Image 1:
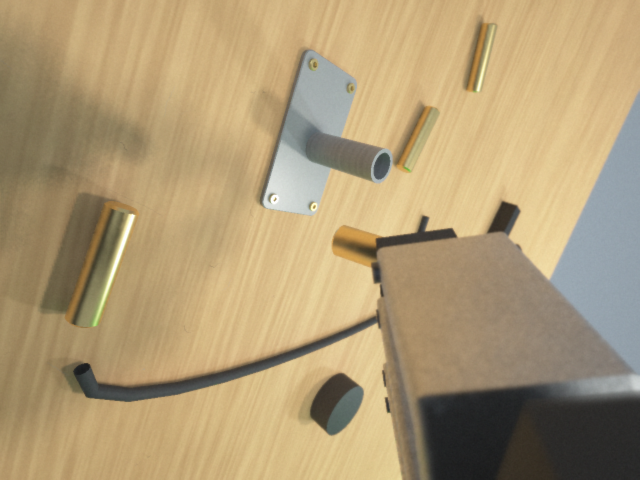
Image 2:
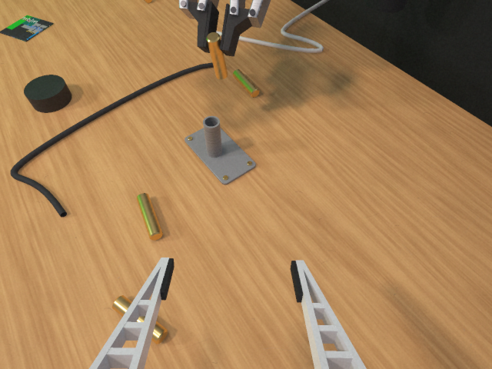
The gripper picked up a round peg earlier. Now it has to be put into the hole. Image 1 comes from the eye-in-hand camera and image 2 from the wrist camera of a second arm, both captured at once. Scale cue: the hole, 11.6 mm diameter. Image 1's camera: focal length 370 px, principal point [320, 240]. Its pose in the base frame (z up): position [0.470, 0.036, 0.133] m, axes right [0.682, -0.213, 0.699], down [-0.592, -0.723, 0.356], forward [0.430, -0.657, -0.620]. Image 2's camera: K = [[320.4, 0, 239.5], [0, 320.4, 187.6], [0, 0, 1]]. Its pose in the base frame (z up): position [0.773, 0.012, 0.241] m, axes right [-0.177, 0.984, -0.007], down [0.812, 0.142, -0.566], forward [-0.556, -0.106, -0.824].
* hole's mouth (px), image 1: [382, 166]
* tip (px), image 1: [338, 239]
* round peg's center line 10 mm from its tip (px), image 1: [363, 247]
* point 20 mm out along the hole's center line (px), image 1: [423, 178]
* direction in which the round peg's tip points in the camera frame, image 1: [-0.84, -0.28, 0.47]
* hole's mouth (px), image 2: [211, 121]
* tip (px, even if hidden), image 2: [222, 75]
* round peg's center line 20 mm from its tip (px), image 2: [218, 58]
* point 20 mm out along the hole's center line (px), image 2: [209, 103]
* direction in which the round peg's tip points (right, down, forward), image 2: [0.12, 0.40, 0.91]
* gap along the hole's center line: 15.1 mm
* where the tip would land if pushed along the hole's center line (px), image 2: [222, 89]
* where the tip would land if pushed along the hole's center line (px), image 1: [308, 225]
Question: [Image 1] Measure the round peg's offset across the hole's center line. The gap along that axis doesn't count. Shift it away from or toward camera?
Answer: Away
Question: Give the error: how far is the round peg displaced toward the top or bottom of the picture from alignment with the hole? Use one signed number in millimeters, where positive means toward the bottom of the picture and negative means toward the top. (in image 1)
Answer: +31.7 mm
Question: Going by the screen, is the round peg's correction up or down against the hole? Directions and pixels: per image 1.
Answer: The correction is up on the screen.
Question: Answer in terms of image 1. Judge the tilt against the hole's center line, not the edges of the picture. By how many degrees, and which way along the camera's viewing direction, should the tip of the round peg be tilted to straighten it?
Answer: 11° away from the camera
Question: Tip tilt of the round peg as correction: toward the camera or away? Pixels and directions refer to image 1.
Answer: As correction, the tip should be tilted 11° away from the camera.
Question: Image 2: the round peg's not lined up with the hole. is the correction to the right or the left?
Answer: to the left
